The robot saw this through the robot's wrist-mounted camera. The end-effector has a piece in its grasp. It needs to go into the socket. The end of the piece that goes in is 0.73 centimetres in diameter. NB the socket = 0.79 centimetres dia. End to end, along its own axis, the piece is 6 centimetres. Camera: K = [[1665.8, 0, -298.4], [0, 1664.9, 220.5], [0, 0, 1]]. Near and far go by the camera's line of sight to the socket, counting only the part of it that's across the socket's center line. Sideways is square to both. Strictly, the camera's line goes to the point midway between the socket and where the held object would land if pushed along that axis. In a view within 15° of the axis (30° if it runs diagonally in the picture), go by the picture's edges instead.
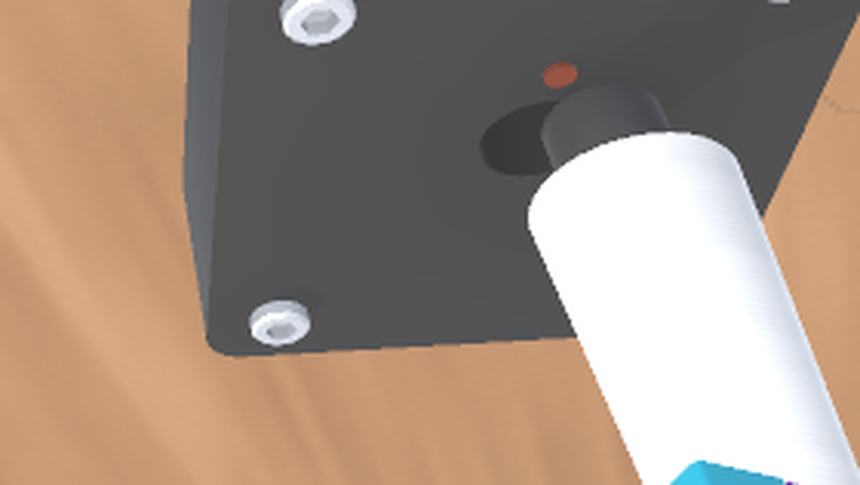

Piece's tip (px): (598, 119)
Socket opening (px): (539, 139)
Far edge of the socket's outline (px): (551, 171)
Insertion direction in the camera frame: [0.06, -0.78, 0.62]
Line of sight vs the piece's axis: 50 deg
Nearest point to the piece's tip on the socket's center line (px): (541, 142)
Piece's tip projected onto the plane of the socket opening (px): (597, 115)
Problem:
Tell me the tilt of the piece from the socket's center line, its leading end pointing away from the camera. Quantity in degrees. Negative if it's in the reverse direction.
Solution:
2
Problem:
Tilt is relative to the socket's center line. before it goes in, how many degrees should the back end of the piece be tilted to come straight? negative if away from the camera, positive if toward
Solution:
-2°
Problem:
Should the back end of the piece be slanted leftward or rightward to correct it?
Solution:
It should be slanted leftward.
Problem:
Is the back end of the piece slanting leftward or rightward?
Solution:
It slants rightward.
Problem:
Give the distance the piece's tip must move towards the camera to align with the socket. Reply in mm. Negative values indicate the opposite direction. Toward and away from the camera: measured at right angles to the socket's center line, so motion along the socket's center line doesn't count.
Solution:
-0.7
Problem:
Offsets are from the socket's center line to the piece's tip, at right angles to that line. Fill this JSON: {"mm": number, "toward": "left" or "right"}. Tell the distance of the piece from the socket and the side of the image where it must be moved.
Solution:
{"mm": 3.8, "toward": "left"}
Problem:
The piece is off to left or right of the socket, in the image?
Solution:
Right
